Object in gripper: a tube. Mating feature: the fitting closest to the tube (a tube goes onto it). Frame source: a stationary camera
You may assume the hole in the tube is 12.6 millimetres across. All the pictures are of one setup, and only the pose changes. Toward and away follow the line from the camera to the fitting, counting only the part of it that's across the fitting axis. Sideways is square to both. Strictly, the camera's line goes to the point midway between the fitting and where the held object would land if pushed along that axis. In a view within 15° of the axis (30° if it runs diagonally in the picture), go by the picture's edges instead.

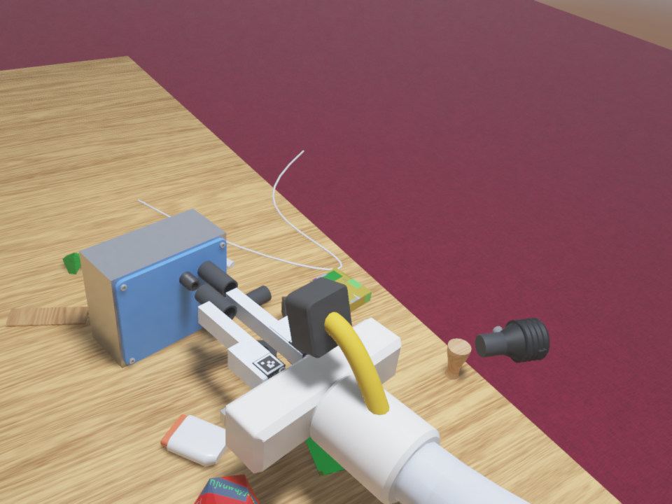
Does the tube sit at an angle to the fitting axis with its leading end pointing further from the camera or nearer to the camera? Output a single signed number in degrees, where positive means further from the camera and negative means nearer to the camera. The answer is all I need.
0
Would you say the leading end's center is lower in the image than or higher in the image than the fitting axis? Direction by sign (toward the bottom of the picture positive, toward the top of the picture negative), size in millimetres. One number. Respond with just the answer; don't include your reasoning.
0
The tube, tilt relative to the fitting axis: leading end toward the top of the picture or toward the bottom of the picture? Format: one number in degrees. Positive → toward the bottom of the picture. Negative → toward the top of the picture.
0
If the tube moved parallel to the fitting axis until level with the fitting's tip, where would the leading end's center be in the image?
(194, 285)
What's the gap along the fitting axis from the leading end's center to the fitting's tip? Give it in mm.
11 mm

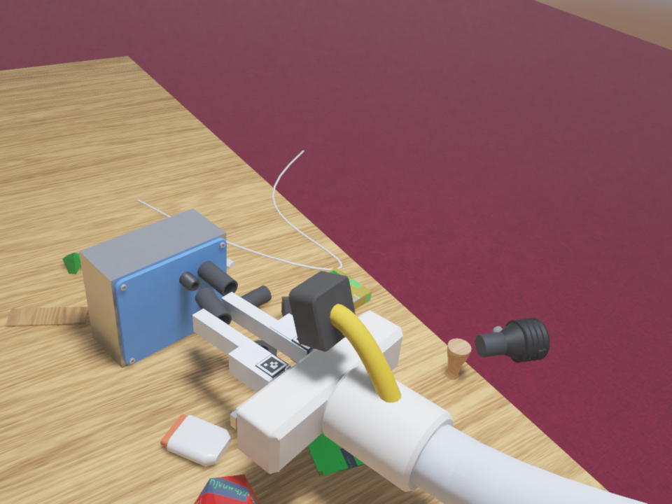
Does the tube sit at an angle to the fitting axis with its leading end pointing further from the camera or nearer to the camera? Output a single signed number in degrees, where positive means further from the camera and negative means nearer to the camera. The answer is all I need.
7
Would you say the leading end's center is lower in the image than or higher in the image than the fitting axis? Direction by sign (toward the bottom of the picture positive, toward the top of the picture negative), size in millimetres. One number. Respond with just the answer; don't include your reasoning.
1
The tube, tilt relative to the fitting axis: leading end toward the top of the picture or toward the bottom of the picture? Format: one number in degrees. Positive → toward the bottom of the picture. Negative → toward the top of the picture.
-11
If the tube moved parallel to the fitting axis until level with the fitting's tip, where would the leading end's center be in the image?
(193, 286)
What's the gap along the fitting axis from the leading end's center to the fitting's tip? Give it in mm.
15 mm

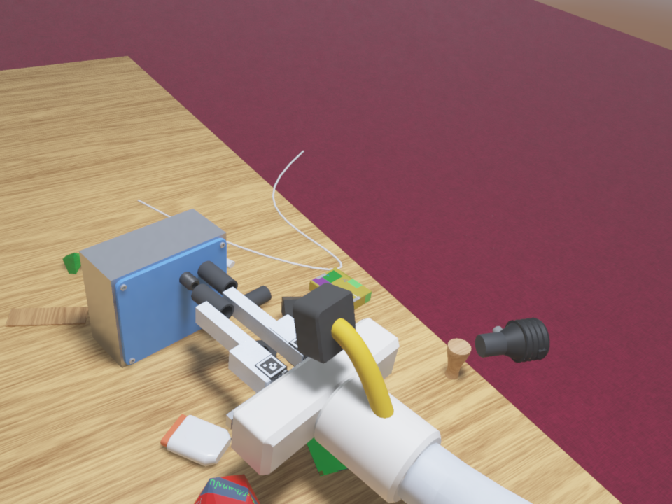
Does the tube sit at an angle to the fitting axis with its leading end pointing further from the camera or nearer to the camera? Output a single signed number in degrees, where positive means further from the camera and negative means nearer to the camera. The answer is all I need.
0
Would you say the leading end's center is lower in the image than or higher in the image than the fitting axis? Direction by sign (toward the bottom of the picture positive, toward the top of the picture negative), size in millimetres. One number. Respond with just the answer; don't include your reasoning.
2
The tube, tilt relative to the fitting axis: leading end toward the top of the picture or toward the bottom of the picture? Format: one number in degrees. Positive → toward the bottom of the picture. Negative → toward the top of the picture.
2
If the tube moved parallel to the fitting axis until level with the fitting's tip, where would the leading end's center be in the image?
(193, 287)
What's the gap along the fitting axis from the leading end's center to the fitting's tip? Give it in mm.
8 mm

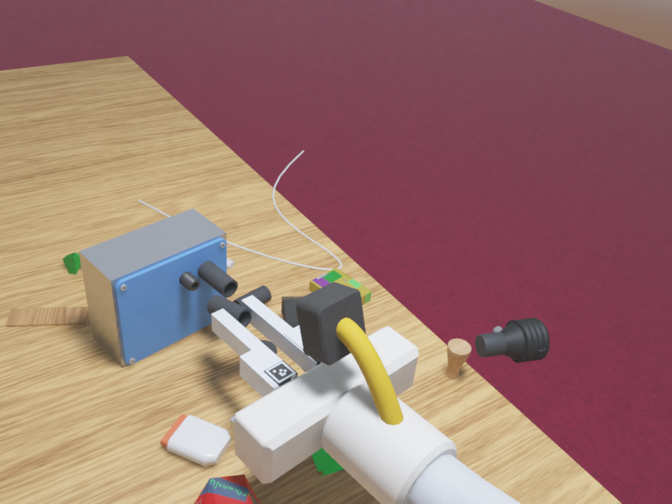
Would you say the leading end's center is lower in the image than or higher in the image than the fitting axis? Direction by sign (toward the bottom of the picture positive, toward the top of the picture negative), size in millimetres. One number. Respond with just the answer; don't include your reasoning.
1
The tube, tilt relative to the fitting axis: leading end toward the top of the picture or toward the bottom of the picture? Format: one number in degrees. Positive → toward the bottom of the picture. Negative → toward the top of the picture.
10
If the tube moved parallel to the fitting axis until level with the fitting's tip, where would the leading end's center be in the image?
(194, 287)
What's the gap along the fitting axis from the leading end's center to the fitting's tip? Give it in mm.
27 mm

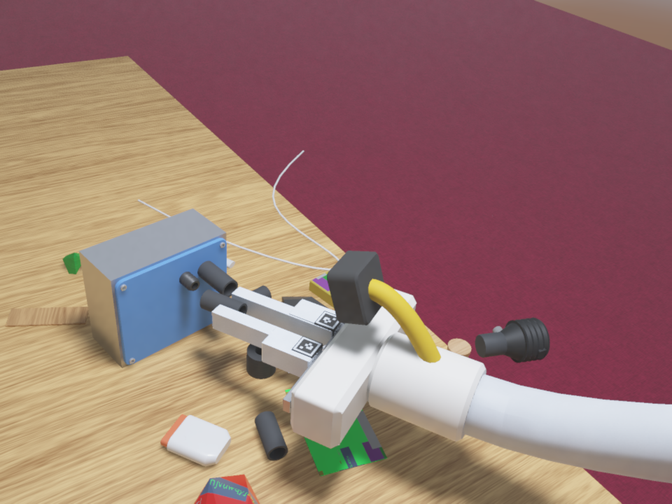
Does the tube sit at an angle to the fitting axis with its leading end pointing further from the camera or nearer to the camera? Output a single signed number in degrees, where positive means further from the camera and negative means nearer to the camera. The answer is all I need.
-8
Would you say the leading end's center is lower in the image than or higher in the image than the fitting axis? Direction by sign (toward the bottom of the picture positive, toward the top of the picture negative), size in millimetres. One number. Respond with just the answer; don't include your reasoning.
2
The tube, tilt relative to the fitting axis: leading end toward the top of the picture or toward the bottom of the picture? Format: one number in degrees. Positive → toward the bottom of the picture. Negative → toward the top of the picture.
16
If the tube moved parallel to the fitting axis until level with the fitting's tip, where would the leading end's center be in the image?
(192, 287)
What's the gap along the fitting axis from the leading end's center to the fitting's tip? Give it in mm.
18 mm
